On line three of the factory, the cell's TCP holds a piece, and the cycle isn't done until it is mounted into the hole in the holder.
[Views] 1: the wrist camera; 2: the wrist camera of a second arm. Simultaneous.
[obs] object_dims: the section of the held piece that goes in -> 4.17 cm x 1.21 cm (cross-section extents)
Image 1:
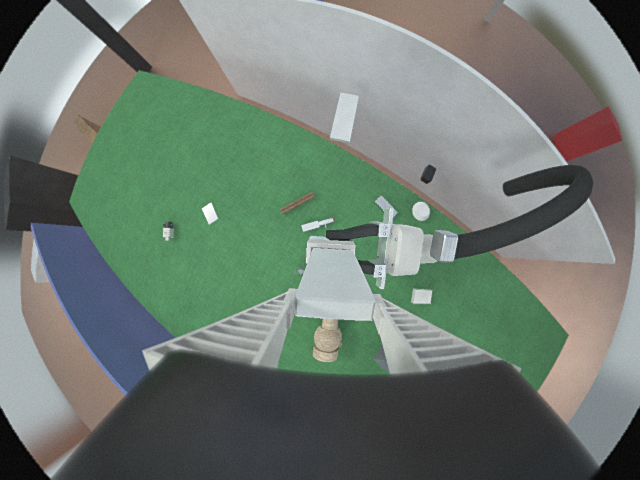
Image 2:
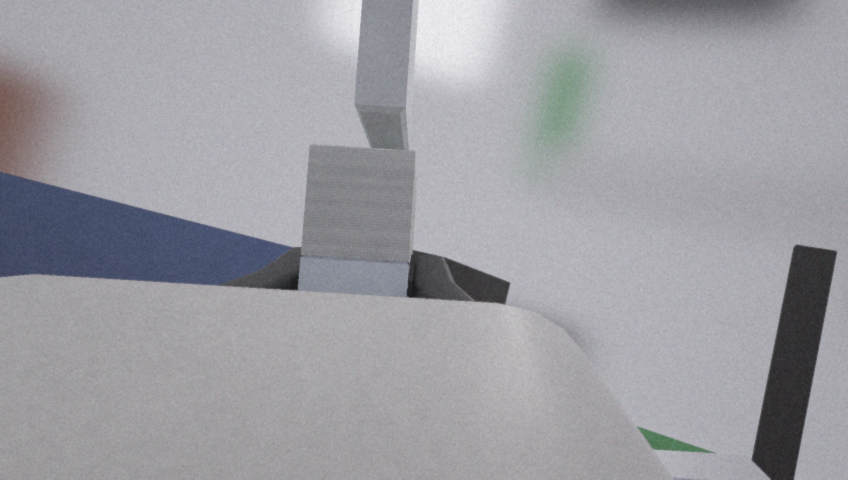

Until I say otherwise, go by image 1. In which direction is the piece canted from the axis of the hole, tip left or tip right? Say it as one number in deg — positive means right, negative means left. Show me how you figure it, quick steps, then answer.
Tip at [332, 254]
50 mm back along its center line: [333, 268]
If it were straight, that would be at [333, 268]
The difference has a component of 0.0 px left
At about 1.19 px/mm, that's 0.0 / 1.19 = 0.0 mm
Its back end leans asin(0.0 / 50) = 0° that way
So: 0

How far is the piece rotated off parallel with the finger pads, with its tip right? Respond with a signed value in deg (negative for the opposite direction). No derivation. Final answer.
0

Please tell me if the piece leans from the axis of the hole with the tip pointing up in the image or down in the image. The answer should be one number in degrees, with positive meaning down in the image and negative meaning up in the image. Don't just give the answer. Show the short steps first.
Tip at [332, 254]
50 mm back along its center line: [333, 268]
If it were straight, that would be at [333, 268]
The difference has a component of 0.0 px down in the image
At about 1.14 px/mm, that's 0.0 / 1.14 = 0.0 mm
Its back end leans asin(0.0 / 50) = 0° that way
So: 0

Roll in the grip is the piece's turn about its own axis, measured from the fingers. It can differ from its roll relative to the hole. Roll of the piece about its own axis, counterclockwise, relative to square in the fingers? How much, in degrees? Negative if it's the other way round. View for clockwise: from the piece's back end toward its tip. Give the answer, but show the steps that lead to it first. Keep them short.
Across its tip, its midline runs from [314, 253] to [351, 255]
Square in the fingers, that would run from [314, 253] to [351, 255]
So it's rolled about 0°
So: 0

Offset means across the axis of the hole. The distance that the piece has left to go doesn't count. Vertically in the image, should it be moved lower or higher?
Lower

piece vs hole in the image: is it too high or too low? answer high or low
high
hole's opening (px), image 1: [330, 254]
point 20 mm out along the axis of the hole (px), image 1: [330, 259]
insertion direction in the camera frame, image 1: [0.04, -0.17, 0.98]
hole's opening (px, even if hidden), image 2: [373, 171]
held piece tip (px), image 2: [385, 135]
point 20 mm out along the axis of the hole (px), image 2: [378, 101]
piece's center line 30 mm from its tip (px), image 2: [392, 31]
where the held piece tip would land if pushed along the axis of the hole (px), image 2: [383, 171]
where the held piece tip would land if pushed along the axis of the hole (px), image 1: [332, 252]
